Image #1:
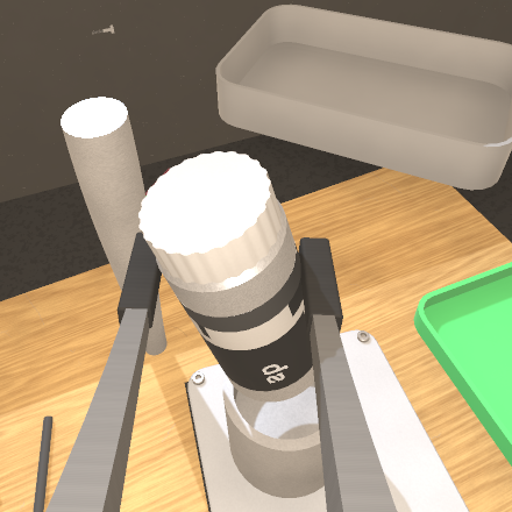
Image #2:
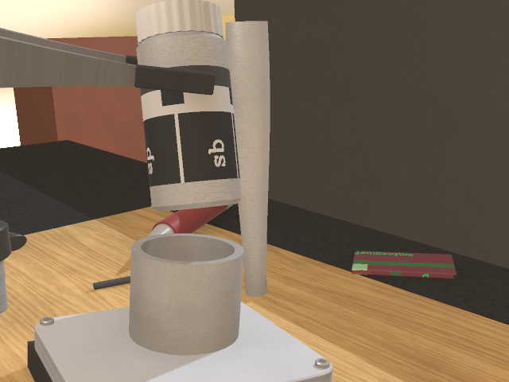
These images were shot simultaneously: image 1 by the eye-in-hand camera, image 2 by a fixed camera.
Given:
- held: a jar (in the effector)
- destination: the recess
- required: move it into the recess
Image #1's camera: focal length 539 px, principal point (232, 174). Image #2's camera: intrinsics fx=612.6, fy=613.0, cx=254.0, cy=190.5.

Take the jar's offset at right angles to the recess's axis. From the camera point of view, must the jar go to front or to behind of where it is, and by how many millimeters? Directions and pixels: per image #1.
To front, 3.6 mm
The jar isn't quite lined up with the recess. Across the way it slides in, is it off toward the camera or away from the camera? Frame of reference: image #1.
away
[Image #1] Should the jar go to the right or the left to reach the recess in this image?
The right
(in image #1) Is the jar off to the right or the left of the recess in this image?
The left
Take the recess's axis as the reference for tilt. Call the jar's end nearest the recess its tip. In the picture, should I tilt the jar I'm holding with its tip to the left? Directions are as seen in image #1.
Yes
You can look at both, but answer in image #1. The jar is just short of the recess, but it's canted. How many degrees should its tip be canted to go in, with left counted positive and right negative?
+12.3°
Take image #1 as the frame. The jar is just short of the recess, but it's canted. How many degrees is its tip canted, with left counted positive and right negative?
-12.3°
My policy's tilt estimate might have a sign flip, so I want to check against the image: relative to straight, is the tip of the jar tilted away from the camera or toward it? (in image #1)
The tip is tilted away from the camera.
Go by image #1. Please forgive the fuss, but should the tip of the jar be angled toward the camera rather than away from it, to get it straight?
Yes
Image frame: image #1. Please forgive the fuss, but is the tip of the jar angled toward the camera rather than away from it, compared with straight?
No
